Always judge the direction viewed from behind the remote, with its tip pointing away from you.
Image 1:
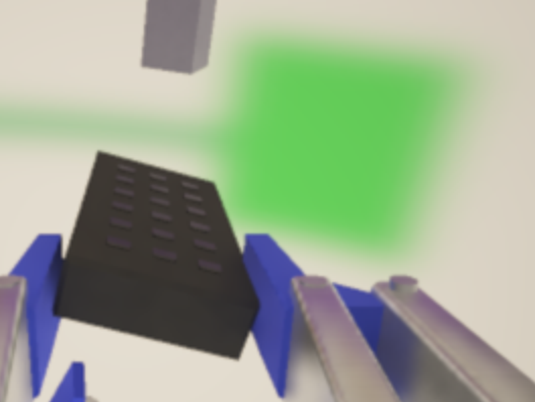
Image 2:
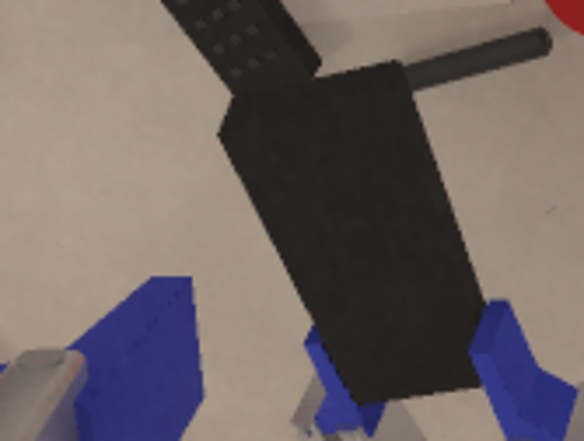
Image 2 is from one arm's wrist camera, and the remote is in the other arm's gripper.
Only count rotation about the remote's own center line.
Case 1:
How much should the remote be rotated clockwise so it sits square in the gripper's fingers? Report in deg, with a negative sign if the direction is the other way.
-15.2
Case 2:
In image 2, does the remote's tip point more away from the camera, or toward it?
Toward
